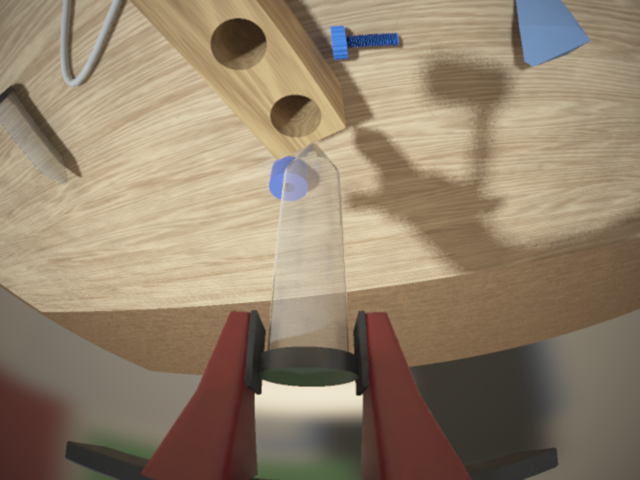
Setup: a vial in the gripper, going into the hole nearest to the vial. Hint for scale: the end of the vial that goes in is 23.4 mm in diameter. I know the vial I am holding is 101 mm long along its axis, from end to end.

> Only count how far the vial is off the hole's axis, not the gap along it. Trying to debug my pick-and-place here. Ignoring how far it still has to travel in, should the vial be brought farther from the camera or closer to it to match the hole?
Closer
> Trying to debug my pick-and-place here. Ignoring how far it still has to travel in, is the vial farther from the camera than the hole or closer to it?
Farther
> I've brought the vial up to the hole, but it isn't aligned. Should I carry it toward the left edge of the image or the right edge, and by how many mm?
The left edge, 9.0 mm
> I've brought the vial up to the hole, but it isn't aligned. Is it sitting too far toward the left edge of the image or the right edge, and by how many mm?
The right edge, 9.0 mm
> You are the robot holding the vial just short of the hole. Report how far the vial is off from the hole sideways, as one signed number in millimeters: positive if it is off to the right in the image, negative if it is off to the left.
+9.0 mm
